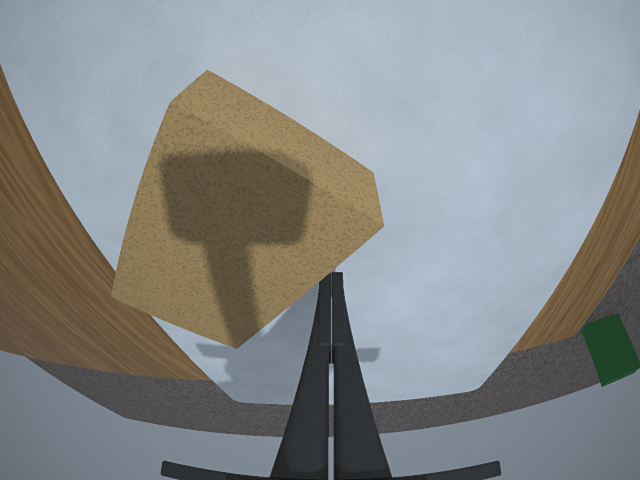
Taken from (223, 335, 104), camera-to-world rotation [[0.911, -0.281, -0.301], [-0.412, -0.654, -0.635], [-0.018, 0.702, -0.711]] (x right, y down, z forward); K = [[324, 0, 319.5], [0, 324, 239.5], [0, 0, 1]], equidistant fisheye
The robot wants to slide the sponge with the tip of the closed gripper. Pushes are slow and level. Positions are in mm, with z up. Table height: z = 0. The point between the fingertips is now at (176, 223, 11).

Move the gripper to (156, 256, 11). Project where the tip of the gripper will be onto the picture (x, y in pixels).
(257, 252)

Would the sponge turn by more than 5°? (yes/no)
no

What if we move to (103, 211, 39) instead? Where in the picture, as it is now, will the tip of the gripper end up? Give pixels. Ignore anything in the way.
(215, 366)

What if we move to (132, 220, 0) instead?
(259, 290)

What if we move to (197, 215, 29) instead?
(380, 316)

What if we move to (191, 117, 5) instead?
(406, 353)
